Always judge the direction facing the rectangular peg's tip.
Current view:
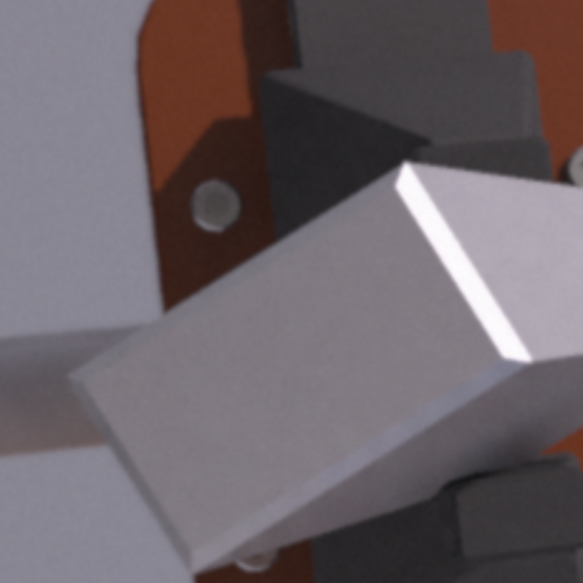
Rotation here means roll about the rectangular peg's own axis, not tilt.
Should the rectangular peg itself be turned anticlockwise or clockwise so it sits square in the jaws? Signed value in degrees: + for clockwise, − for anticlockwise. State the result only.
26
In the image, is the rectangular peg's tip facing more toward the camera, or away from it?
toward
